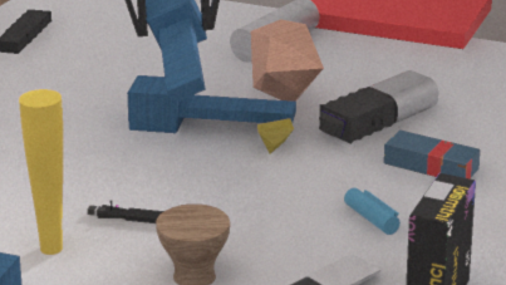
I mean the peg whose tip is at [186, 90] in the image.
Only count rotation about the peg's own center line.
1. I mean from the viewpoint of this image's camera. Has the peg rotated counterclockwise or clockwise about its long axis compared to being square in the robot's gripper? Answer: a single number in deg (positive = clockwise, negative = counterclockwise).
-22

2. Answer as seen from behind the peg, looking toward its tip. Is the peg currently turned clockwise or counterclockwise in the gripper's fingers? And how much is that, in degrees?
Clockwise, 22°
